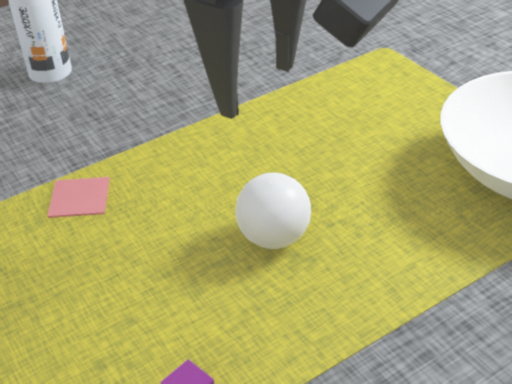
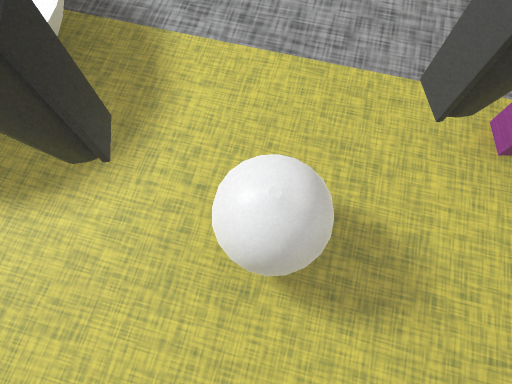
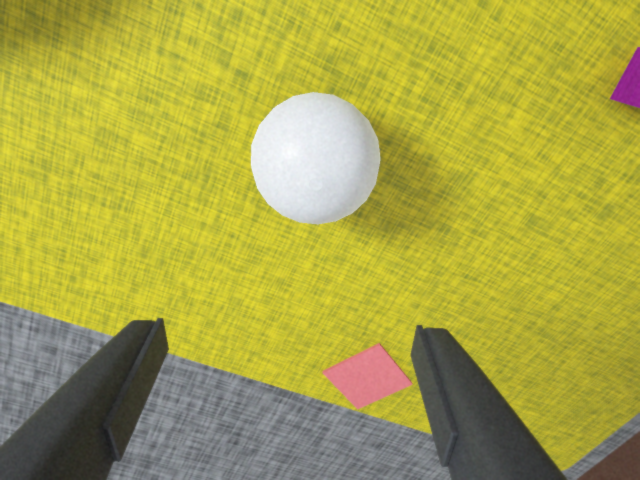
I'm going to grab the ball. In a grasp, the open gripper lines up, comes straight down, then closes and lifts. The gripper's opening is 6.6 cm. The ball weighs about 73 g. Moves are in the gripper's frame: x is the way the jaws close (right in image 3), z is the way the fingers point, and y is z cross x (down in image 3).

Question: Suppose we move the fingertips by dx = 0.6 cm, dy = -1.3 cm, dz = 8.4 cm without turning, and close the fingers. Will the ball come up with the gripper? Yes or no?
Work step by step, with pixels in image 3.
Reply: Open fingertips: (237, 175) and (389, 181)
Their height above the table: 5.5 cm
Way in: clear.
The fingers overlap it by 0.7 cm from their tips.
They meet a corner or a slope.
That's too steep for friction to hold.
Answer: No

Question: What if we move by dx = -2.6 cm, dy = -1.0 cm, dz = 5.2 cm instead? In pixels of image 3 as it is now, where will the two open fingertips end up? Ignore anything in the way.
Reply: (134, 210) and (316, 216)

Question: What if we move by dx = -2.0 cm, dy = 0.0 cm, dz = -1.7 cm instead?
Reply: (56, 382) and (345, 388)
